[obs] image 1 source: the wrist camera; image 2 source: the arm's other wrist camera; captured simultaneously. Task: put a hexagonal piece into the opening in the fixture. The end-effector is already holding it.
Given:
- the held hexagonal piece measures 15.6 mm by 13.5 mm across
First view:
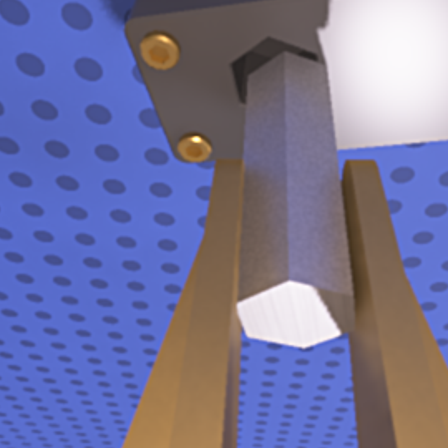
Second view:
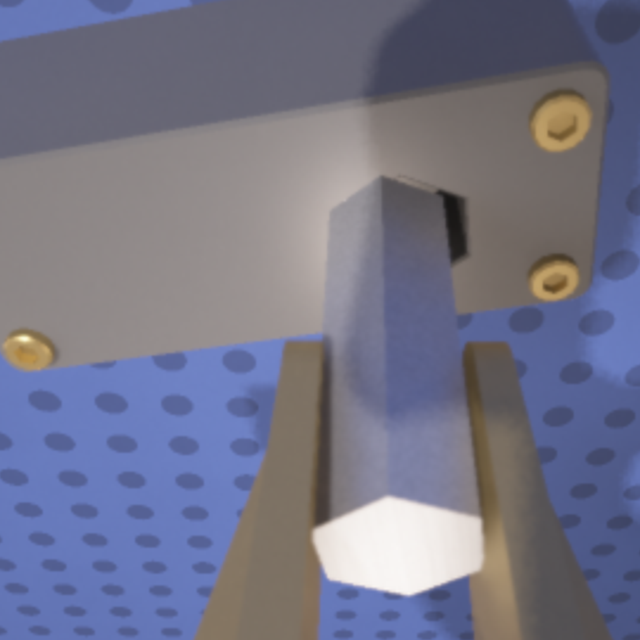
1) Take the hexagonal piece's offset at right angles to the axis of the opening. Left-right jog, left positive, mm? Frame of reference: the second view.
-2.2 mm

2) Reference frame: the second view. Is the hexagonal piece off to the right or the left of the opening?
It's off to the left.

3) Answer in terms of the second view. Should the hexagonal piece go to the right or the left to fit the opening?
It should go to the right.

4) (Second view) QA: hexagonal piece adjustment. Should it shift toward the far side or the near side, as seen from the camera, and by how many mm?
Far side, 1.6 mm

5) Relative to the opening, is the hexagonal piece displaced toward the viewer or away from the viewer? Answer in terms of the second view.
Toward the viewer

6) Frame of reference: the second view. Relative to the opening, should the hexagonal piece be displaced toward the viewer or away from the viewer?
Away from the viewer

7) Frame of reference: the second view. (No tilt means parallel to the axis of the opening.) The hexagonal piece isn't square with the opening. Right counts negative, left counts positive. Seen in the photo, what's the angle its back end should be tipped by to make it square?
-2°

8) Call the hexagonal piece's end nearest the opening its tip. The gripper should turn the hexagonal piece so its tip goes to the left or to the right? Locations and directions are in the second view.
So the tip goes to the left.

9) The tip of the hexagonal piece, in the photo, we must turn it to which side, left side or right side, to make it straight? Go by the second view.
left
